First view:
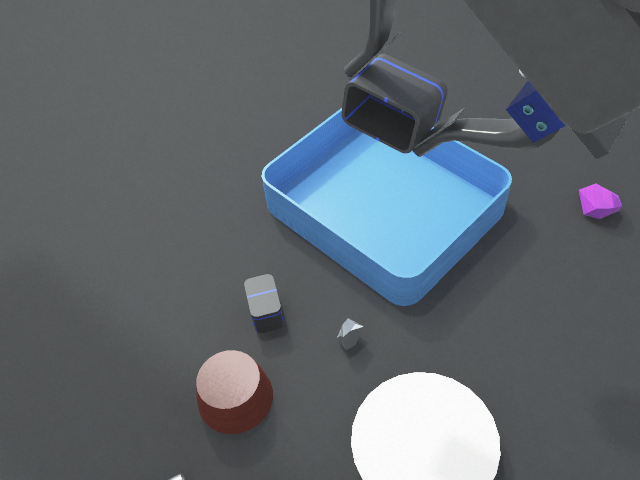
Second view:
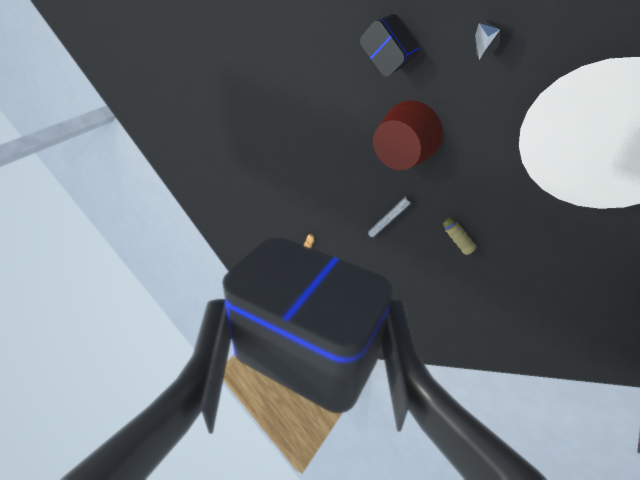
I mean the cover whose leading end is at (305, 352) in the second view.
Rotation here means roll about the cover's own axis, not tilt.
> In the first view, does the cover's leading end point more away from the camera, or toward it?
Toward
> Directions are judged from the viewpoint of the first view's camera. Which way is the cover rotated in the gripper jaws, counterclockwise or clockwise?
Counterclockwise
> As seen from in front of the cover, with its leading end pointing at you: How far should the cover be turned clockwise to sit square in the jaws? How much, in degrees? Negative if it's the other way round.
30.7
